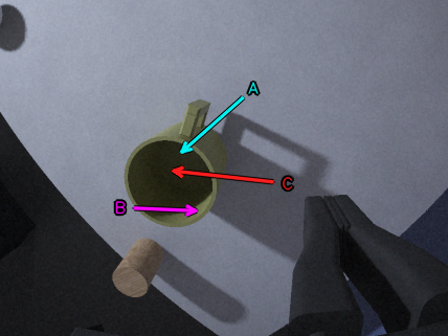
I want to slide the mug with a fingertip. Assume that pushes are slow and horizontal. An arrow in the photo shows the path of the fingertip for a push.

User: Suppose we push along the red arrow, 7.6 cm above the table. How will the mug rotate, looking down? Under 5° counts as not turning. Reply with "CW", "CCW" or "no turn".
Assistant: no turn

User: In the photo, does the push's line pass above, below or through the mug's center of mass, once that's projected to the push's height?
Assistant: Through it

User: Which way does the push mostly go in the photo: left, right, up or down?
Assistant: left
